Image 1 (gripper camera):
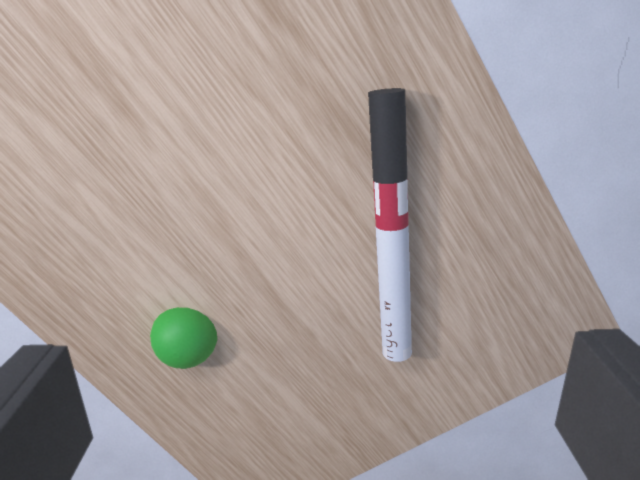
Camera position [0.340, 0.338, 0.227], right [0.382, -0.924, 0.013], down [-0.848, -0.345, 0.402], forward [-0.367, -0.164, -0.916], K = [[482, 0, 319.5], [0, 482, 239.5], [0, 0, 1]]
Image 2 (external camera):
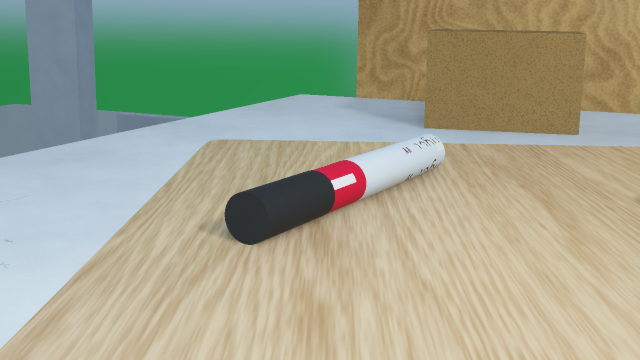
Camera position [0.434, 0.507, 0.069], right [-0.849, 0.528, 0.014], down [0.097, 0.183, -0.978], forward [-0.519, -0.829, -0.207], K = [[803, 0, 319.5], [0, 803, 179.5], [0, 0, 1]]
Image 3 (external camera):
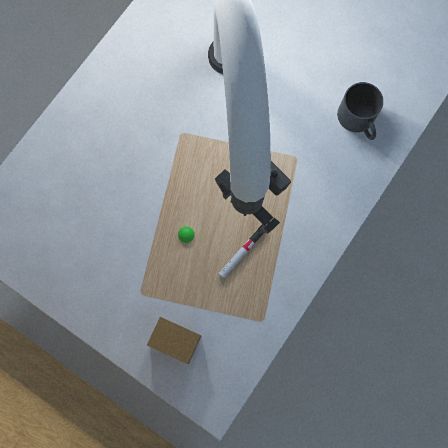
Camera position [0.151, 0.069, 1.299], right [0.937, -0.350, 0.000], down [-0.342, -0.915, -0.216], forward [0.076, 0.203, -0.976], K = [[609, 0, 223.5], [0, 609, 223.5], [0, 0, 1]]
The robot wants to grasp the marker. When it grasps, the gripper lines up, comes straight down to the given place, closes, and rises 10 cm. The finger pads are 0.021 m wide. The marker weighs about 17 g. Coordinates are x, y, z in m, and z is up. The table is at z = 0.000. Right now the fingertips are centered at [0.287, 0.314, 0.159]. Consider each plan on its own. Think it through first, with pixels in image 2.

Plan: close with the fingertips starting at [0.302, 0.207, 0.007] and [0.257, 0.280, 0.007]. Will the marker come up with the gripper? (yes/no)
Open fingertips: [206, 163] and [402, 186]
Their height above the table: 0.007 m
Way in: clear.
The fingers overlap it by 0.009 m from their tips.
Width at the pads: 0.015 m
Once gripped, the pads press on it head-on.
Weight: about 17 g
Center of mass: [354, 178], 0.002 m horizontally from the middle of where it's gripped
The pads can hold that.
Answer: yes

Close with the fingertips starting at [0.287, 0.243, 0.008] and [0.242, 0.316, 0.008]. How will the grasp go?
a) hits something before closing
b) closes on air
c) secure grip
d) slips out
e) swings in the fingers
Open fingertips: [280, 172] and [503, 197]
Their height above the table: 0.008 m
Way in: clear.
The fingers overlap it by 0.008 m from their tips.
Width at the pads: 0.016 m
Once gripped, the pads press on it about 5° from head-on.
Weight: about 17 g
Center of mass: [354, 178], 0.004 m horizontally from the middle of where it's gripped
The pads can hold that.
Answer: c

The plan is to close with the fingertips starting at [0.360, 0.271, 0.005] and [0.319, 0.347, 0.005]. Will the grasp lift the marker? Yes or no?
Open fingertips: [115, 220] and [367, 267]
Their height above the table: 0.005 m
Way in: clear.
Between the pads: nothing. They close 0.004 m to the side of it.
Answer: No

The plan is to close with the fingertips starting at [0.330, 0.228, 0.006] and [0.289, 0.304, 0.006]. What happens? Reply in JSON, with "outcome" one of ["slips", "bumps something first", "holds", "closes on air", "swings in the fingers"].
Open fingertips: [158, 180] and [367, 211]
Their height above the table: 0.006 m
Way in: clear.
The fingers overlap it by 0.010 m from their tips.
Width at the pads: 0.019 m
Once gripped, the pads press on it head-on.
Weight: about 17 g
Center of mass: [354, 178], 0.034 m horizontally from the middle of where it's gripped
The pads can hold that.
Answer: {"outcome": "holds"}
